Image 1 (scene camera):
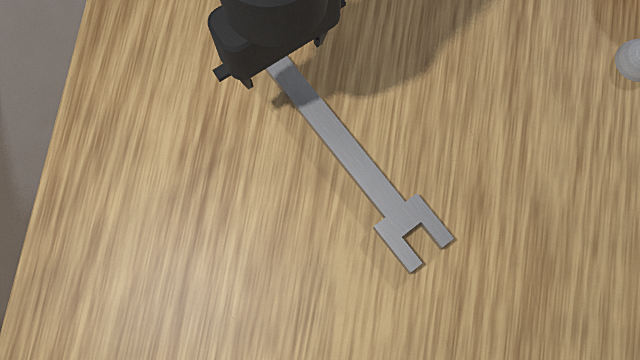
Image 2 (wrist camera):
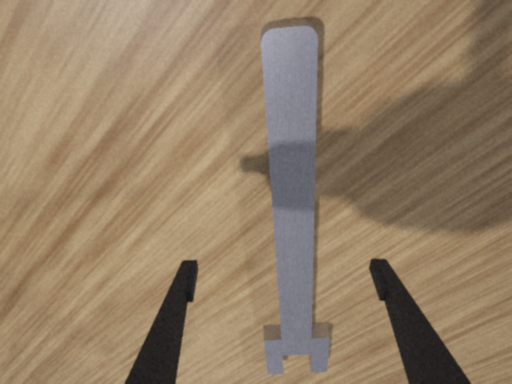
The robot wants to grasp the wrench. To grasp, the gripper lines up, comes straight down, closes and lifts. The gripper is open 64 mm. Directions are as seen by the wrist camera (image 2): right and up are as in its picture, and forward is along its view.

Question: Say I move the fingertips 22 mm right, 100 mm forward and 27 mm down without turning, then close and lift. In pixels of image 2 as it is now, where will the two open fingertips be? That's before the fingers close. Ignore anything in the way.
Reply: (255, 275) and (353, 274)

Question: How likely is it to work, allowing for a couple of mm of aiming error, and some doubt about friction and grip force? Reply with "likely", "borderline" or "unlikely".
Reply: likely
